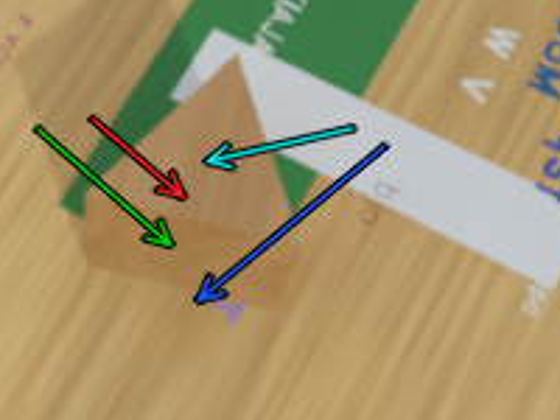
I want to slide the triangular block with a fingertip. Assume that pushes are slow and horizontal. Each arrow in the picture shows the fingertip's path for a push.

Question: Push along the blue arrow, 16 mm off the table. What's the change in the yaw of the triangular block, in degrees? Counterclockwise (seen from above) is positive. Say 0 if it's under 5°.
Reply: -53
